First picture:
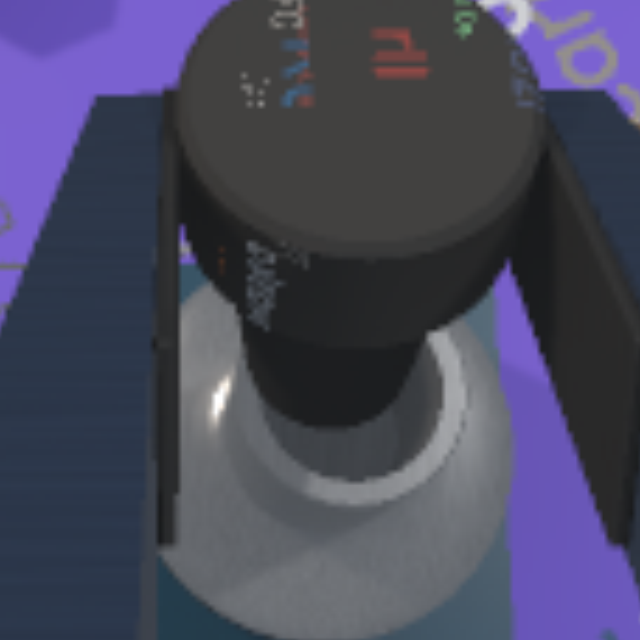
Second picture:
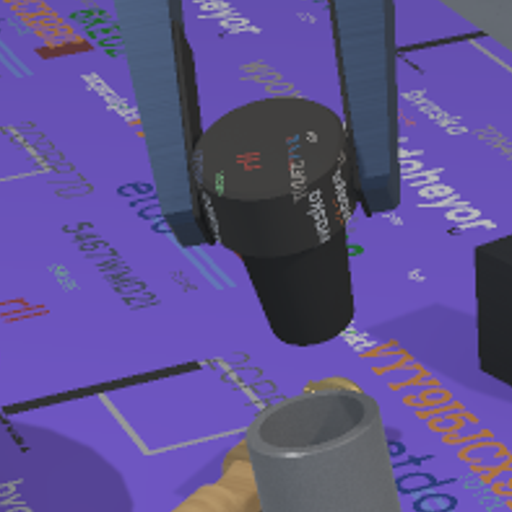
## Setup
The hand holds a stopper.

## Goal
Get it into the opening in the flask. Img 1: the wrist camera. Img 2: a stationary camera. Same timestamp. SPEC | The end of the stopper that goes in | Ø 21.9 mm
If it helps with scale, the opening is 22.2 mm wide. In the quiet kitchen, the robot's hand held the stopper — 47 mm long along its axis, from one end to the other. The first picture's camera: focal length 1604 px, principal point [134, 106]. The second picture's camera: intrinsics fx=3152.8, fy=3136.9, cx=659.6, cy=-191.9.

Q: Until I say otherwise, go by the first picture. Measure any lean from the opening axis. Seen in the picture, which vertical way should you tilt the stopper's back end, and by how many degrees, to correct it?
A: Down, 18°

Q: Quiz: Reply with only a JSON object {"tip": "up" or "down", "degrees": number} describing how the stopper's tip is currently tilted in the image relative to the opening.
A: {"tip": "down", "degrees": 18}

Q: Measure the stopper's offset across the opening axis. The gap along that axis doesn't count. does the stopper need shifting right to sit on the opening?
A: yes

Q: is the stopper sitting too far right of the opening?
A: no

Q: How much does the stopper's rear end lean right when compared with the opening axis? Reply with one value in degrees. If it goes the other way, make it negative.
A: 0
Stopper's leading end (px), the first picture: [327, 353]
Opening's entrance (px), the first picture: [351, 387]
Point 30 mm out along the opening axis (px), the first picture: [378, 344]
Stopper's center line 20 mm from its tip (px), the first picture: [339, 257]
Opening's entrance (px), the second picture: [312, 420]
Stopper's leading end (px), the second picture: [312, 315]
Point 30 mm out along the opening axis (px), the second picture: [282, 290]
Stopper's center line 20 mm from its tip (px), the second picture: [293, 243]
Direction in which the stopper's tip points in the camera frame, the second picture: [0.13, 0.82, 0.56]
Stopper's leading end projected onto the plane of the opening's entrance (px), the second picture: [334, 417]
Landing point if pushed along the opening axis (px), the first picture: [311, 386]

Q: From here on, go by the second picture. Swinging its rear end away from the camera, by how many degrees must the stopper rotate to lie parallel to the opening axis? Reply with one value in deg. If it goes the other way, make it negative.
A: 18

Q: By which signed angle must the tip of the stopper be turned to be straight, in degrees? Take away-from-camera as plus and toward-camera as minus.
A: -18°

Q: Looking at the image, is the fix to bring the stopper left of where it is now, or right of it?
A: The fix is to bring it left.
